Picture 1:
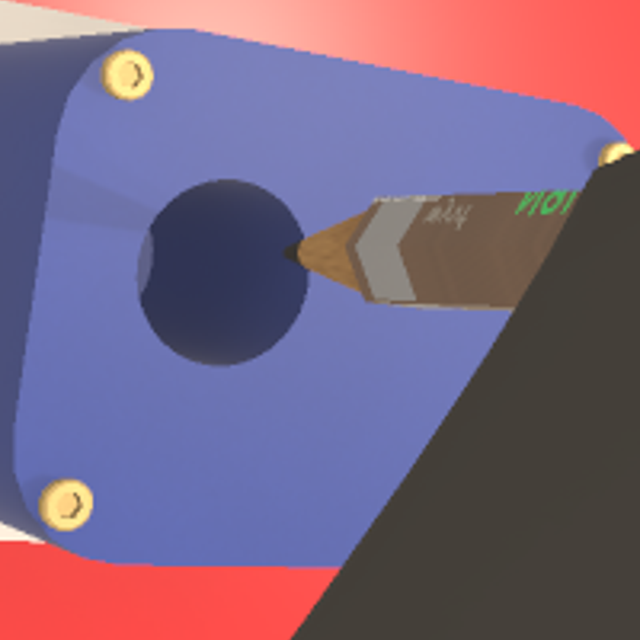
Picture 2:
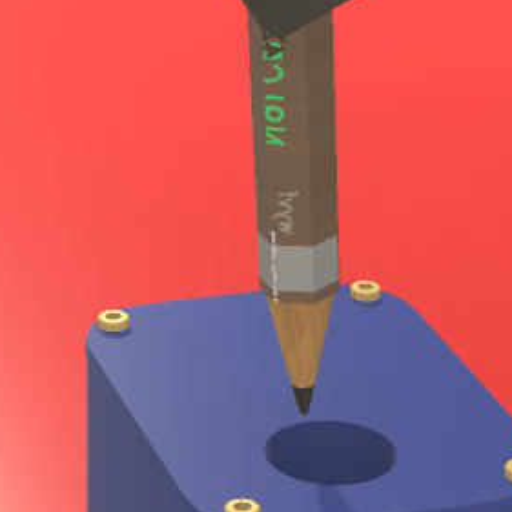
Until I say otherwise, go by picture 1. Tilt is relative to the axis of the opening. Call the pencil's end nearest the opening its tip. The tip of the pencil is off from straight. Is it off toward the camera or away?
toward
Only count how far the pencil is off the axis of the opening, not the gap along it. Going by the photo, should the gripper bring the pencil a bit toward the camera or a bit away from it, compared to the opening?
A bit toward the camera, 4 mm.
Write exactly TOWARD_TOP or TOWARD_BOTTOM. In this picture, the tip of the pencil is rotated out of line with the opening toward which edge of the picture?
TOWARD_BOTTOM
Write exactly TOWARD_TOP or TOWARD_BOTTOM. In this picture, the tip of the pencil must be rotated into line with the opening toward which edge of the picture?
TOWARD_TOP
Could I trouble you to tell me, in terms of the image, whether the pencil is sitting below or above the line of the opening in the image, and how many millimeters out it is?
Above, 3 mm
